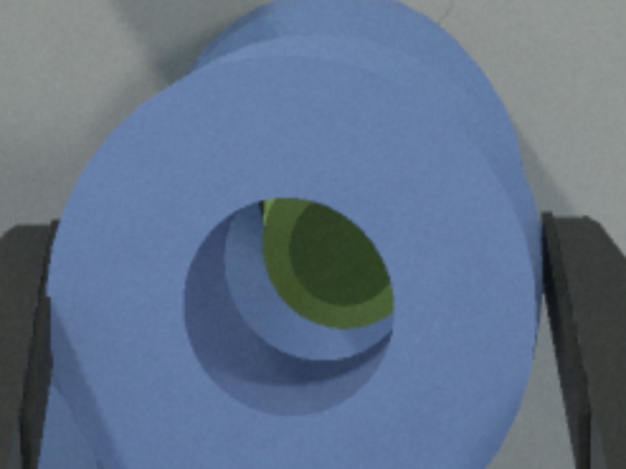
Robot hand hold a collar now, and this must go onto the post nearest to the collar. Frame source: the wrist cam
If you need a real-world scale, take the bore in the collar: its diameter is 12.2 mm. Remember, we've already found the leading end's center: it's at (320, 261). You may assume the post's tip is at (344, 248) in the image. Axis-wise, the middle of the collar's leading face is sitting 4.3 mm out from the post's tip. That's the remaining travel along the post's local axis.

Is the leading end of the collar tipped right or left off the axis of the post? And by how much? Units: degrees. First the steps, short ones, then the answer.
Leading end at (320, 261)
10 mm back along its center line: (299, 290)
If it were straight, that would be at (321, 289)
The difference has a component of 22.2 px left
At about 16.97 px/mm, that's 22.2 / 16.97 = 1.3 mm
Its rear end leans asin(1.3 / 10) = 7° that way, so its leading end points right
=> right, 7°
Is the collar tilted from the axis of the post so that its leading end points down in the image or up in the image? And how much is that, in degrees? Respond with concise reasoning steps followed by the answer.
Leading end at (320, 261)
10 mm back along its center line: (299, 290)
If it were straight, that would be at (321, 289)
The difference has a component of 0.8 px down in the image
At about 17.43 px/mm, that's 0.8 / 17.43 = 0.0 mm
Its rear end leans asin(0.0 / 10) = 0° that way
=> 0°
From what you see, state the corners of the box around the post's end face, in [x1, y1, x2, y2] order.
[289, 192, 400, 306]
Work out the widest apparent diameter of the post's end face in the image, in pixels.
114 px
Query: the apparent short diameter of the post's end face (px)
111 px
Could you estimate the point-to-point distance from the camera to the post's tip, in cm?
16.6 cm
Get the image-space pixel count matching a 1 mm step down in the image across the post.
15.9
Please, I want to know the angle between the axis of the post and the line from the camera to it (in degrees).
9°
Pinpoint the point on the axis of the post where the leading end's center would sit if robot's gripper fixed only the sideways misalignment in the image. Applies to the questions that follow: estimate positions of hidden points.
(346, 260)
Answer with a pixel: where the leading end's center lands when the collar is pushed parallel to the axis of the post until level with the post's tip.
(319, 249)
